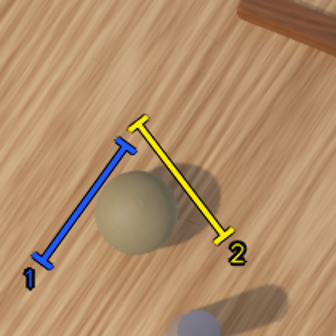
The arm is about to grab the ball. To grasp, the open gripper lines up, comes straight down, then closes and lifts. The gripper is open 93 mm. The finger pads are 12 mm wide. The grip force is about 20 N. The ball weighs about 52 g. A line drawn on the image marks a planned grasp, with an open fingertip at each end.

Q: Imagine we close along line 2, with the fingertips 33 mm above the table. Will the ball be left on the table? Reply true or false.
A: true
